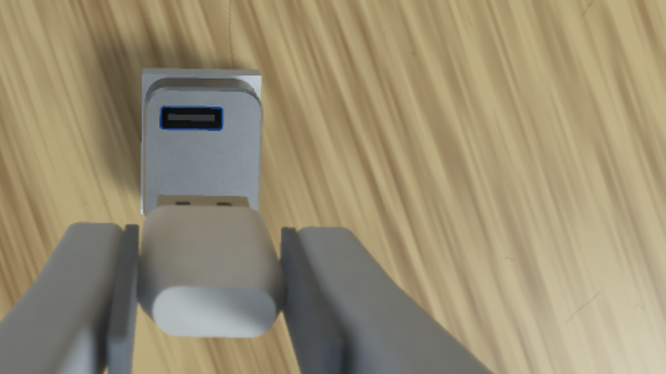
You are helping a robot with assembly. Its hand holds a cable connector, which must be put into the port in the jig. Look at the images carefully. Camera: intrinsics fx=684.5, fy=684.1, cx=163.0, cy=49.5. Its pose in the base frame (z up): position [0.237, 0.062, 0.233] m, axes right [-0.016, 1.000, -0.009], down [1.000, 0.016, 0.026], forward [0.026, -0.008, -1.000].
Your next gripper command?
It's lined up and straight, so push it straight in.
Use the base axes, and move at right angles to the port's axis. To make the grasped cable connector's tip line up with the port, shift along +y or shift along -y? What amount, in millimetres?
+y, 0.1 mm
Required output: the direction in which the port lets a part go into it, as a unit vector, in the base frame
[-0.12, 0.00, -0.99]
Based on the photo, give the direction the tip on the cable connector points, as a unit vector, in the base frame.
[-0.12, 0.00, -0.99]
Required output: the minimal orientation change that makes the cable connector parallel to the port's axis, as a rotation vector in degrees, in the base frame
[0, 0, 0]
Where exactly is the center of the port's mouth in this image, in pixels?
[191, 118]
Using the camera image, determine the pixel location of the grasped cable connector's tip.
[202, 209]
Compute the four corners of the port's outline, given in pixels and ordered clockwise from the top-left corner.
[161, 107], [221, 108], [221, 128], [161, 127]
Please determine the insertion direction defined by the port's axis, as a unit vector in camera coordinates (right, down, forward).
[0.01, -0.15, 0.99]
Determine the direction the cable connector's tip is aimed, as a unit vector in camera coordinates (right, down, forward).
[0.01, -0.15, 0.99]
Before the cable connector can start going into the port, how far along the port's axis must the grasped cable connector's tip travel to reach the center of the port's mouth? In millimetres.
Can't tell exactly from nearly end-on: probably 64 to 86 mm. A side view would settle it.
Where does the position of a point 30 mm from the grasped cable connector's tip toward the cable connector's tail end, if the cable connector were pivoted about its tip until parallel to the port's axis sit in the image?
[210, 281]
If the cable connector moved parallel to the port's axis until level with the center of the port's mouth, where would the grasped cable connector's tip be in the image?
[191, 118]
